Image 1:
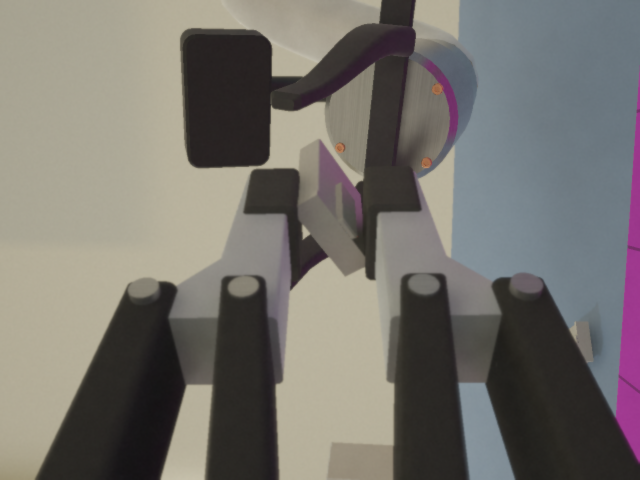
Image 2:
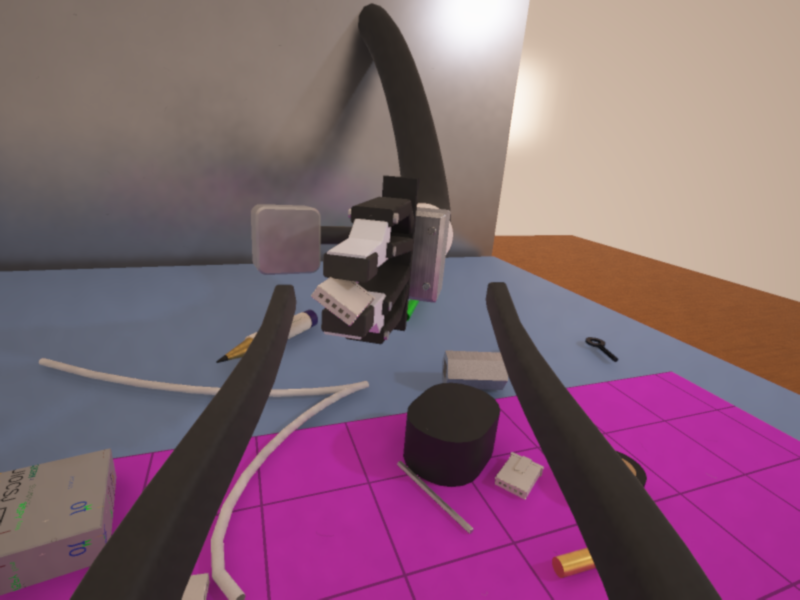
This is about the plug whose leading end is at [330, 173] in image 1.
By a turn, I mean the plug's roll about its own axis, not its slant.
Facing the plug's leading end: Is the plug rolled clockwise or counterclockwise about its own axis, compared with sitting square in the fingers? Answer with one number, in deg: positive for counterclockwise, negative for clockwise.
-32

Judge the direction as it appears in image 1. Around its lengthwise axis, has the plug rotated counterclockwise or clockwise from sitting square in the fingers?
Counterclockwise

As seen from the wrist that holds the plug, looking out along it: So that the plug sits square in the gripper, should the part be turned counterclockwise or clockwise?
Clockwise
